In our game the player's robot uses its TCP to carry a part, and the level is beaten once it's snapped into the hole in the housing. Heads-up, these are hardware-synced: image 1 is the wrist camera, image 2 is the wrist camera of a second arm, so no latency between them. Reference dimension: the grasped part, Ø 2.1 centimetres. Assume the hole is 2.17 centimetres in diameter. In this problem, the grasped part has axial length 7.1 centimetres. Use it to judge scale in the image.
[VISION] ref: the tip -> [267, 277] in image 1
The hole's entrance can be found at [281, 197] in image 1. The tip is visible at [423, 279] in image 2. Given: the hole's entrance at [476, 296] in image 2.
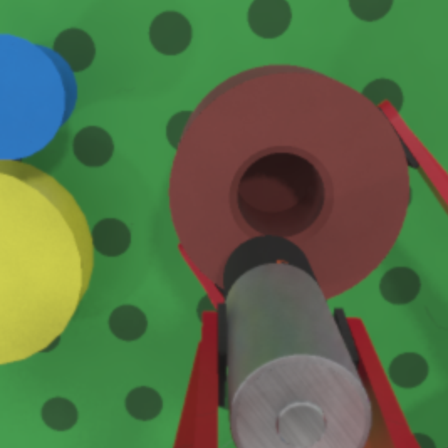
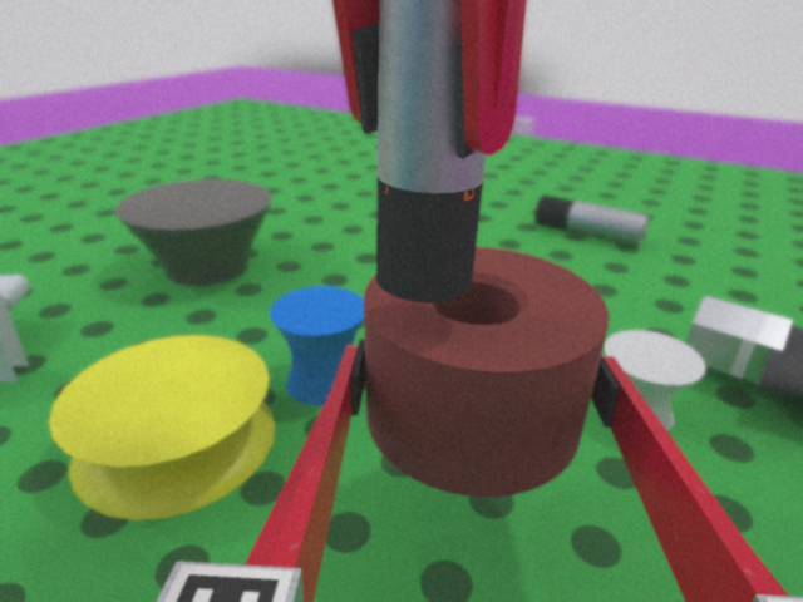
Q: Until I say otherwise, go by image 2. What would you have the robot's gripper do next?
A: Move the part 12.4 mm right and 12.4 mm away from the camera. Then push it straight in.
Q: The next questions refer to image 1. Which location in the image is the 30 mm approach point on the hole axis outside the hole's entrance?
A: [293, 229]
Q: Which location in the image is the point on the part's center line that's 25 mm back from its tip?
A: [275, 314]
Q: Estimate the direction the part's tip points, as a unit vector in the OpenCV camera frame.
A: [0.04, -0.25, 0.97]
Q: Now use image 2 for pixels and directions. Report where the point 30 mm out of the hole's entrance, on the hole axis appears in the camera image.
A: [488, 177]
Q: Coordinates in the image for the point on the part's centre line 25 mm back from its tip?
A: [430, 167]
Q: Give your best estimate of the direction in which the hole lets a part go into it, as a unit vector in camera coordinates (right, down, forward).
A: [-0.01, 0.86, 0.51]
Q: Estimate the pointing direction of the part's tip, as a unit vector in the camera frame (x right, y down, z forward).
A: [-0.03, 0.87, 0.50]
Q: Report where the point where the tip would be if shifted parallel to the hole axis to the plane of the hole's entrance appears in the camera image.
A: [422, 319]
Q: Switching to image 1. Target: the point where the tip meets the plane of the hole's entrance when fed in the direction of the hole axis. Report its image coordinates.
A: [264, 263]
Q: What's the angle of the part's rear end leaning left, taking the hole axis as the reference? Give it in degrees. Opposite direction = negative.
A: -0.7
